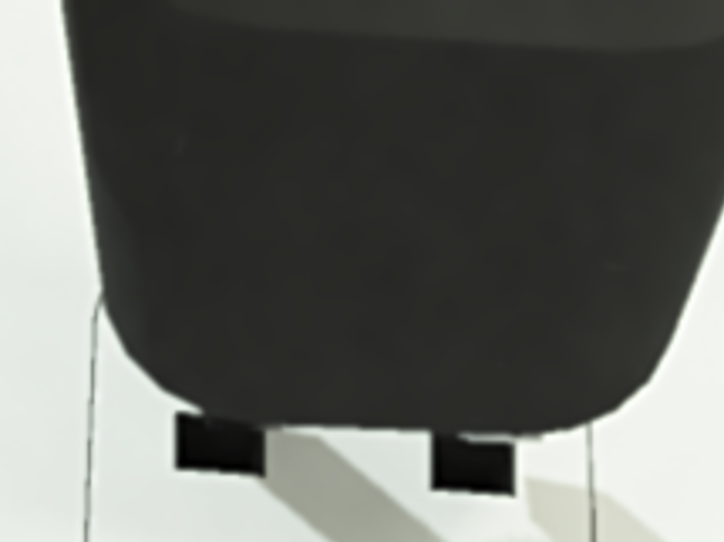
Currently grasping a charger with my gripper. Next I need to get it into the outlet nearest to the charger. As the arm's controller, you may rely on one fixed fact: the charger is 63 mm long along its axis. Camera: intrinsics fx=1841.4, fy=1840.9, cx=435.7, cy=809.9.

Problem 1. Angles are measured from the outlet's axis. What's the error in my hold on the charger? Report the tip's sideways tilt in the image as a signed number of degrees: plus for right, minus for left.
7°

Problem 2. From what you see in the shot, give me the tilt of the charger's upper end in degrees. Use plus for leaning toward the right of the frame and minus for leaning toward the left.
-7°

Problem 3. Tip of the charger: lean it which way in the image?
Left

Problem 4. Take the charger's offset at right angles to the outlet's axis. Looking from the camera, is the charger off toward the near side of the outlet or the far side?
Far side

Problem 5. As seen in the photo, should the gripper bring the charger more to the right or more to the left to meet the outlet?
It should bring it more to the left.

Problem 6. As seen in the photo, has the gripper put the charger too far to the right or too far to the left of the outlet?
It has put it too far to the right.

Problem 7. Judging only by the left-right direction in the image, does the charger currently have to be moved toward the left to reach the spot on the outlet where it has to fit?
Yes
